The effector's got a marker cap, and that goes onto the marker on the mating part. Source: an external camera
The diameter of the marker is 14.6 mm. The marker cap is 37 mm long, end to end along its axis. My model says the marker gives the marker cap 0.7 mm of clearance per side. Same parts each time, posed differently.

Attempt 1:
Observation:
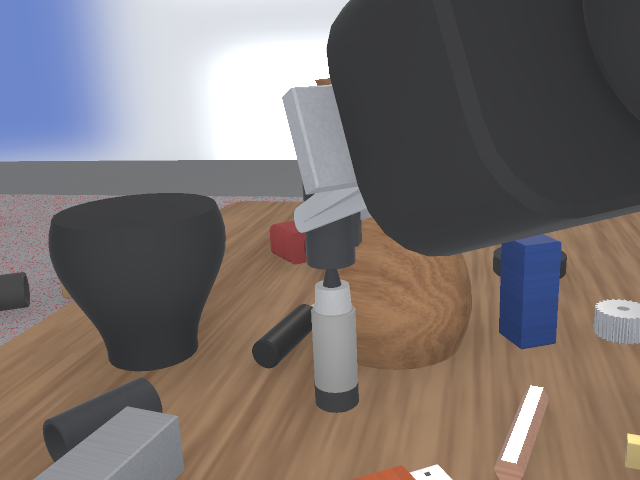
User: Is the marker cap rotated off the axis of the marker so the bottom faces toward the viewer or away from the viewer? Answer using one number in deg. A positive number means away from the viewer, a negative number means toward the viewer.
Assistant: 0
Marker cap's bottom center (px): (331, 262)

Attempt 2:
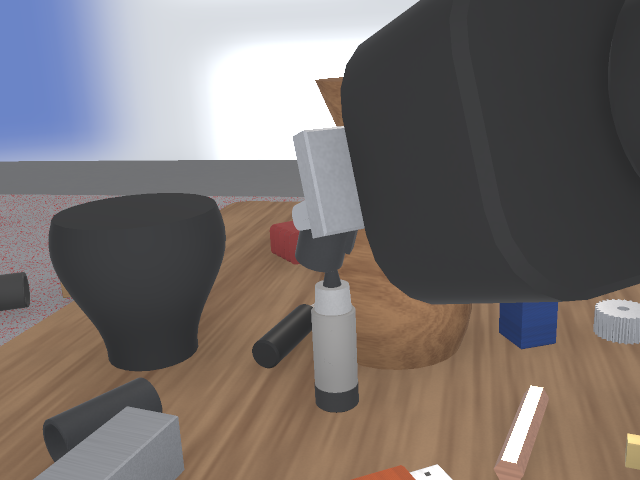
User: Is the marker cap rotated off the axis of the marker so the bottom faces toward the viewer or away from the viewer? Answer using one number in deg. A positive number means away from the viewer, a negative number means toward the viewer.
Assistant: +14
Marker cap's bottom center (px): (318, 259)

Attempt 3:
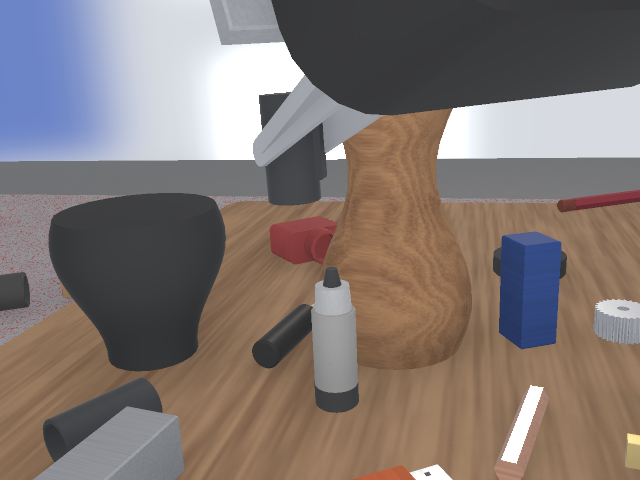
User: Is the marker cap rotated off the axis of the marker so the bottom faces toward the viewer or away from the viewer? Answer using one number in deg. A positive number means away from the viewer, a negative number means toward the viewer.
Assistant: -1
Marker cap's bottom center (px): (294, 200)

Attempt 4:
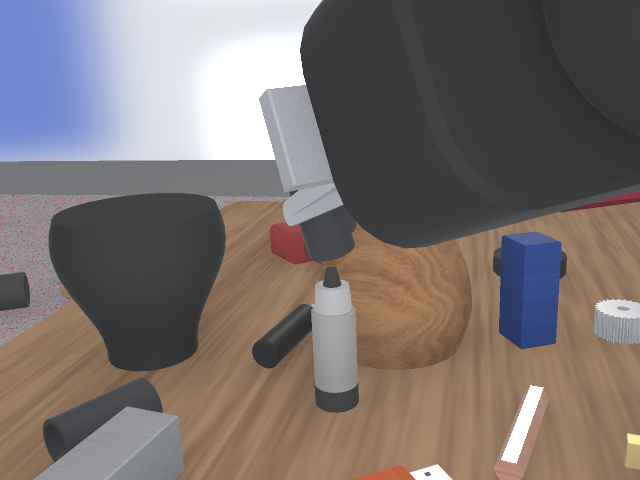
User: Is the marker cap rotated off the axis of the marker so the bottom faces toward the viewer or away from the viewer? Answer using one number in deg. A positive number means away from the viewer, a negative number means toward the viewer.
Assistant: +8
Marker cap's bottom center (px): (332, 250)

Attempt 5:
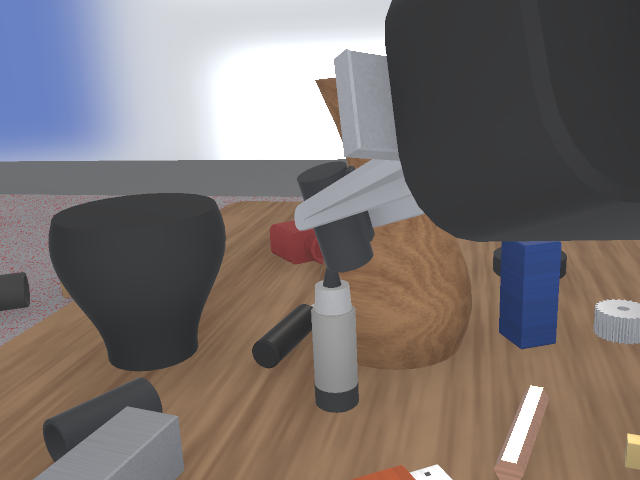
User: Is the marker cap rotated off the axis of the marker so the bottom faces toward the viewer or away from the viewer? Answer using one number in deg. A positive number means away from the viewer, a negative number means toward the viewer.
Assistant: +7
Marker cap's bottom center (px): (350, 260)

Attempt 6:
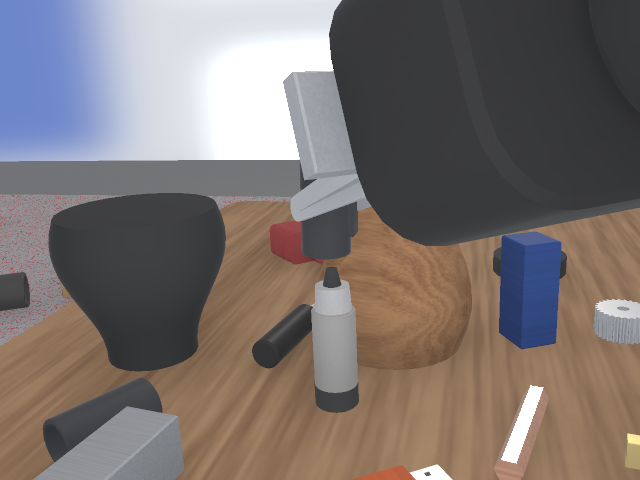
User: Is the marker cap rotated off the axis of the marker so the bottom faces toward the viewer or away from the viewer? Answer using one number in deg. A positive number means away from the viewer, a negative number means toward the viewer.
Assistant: +1
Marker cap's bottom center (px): (326, 252)

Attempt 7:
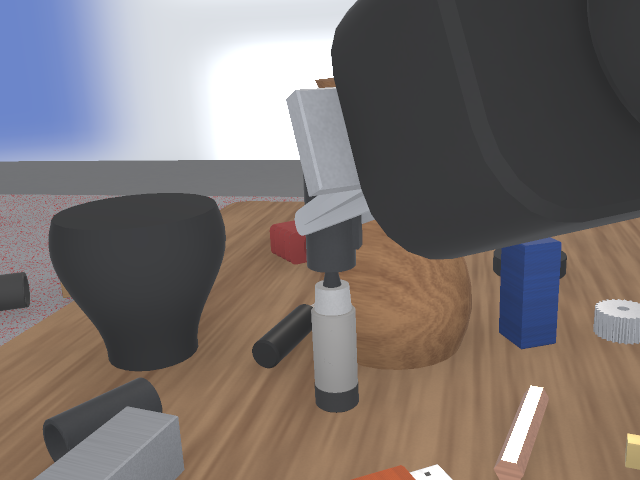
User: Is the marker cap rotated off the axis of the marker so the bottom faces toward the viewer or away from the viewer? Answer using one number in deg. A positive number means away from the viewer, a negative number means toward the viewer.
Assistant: 0
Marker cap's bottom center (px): (331, 265)

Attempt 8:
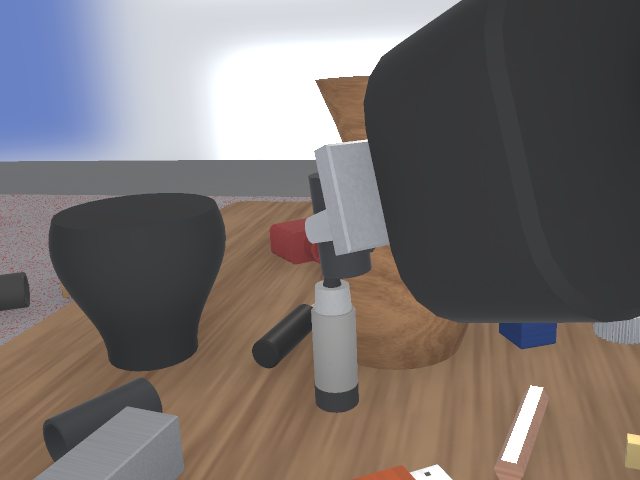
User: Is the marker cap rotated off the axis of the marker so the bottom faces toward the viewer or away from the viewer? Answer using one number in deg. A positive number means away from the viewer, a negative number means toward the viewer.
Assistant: -2
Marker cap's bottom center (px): (346, 270)
